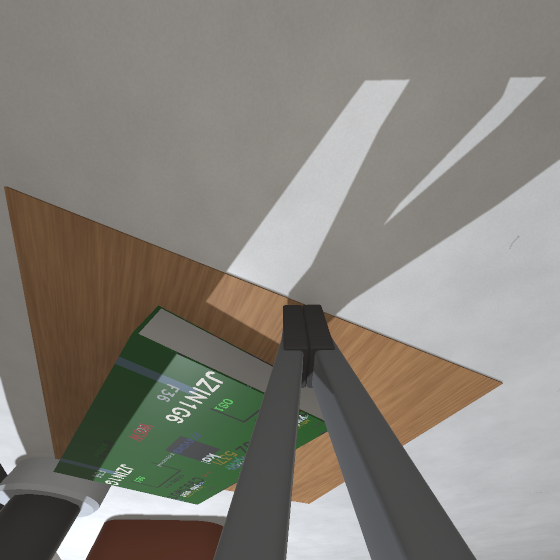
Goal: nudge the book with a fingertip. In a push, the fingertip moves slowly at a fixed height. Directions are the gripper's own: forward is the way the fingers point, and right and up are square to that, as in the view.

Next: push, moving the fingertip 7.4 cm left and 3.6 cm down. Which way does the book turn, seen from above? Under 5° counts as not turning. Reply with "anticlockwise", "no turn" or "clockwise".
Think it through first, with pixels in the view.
The push goes from (301, 323) to (178, 370).
In the view, it goes mostly left.
The center of mass is at (183, 435). Projected to the push's height, it's at (187, 426).
The push's line passes above the center of mass.
Pushing left, above the center of mass, turns it counterclockwise.
Answer: anticlockwise
